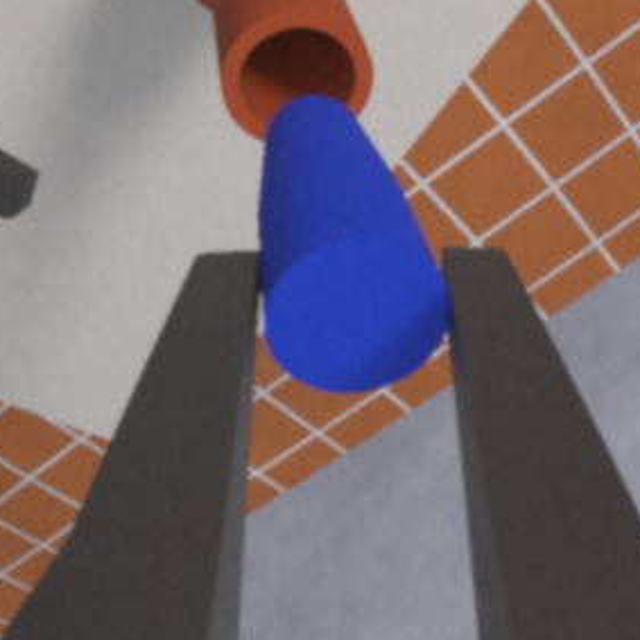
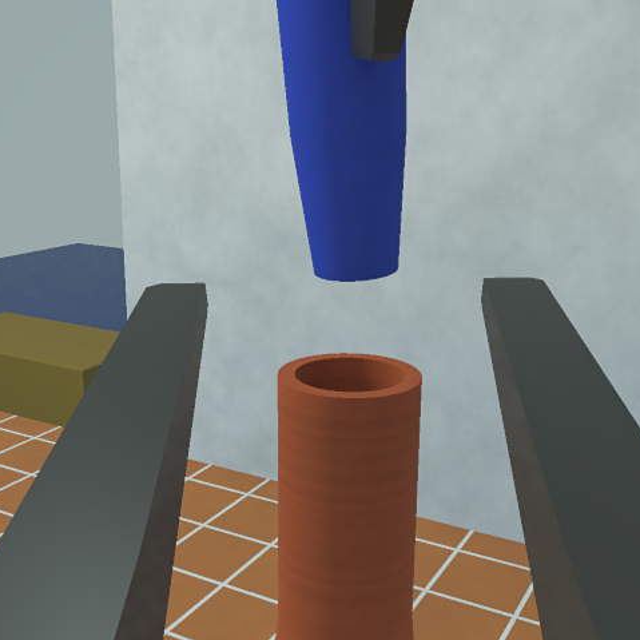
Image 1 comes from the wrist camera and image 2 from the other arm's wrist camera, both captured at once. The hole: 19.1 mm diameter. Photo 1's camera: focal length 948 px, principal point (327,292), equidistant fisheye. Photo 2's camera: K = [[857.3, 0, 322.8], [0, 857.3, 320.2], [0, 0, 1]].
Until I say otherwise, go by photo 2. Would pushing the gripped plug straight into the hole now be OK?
Not yet. Tilt the gripped plug's back end 4 degrees to the right and 4 degrees further from the camera, pivoting on its leading end. Move the gripped plug 0.7 mm to the left. Then push it straight in.
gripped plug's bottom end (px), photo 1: (313,140)
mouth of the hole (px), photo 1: (297,81)
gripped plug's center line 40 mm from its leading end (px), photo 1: (350,291)
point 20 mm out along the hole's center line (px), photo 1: (314,142)
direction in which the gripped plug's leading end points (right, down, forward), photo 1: [-0.12, -0.55, 0.83]
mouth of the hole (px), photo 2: (349,373)
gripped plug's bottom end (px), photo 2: (356,270)
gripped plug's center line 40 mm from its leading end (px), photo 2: (341,16)
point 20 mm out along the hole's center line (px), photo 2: (351,259)
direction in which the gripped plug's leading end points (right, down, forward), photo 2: [0.07, 0.95, 0.31]
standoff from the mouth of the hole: 18.1 mm
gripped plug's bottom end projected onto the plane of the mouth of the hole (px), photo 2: (353,373)
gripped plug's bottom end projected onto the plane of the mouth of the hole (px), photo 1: (298,85)
